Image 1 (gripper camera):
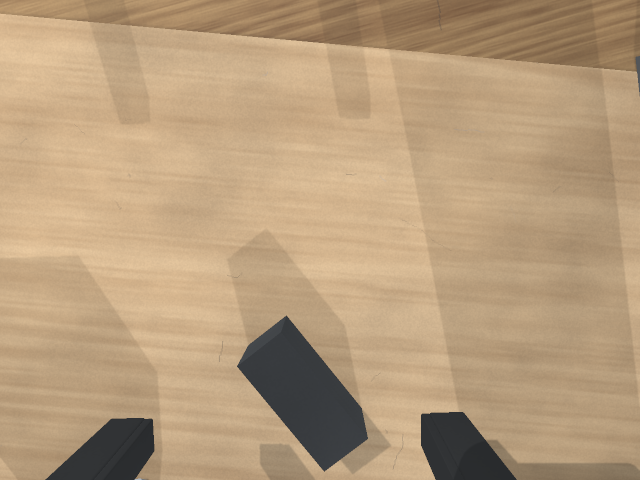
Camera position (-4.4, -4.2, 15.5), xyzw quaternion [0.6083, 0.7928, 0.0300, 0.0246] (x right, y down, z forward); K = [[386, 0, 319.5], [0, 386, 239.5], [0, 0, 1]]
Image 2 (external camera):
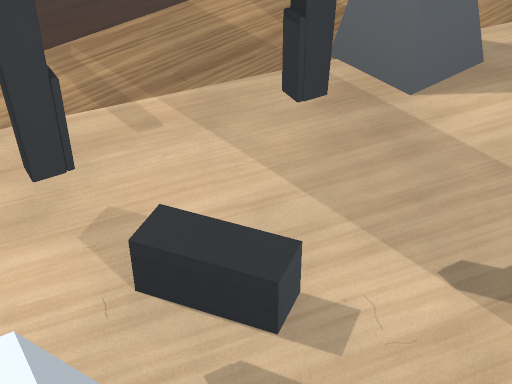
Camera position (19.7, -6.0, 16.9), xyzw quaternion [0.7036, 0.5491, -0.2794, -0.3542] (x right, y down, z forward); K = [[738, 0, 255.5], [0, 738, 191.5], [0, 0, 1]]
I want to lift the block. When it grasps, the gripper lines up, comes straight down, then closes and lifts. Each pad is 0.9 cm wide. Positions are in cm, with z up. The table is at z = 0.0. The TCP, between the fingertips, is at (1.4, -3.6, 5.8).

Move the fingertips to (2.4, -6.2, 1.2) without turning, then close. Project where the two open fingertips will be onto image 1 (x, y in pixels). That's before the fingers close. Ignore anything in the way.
(133, 371) and (317, 368)

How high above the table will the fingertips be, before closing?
1.2 cm

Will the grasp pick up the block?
No
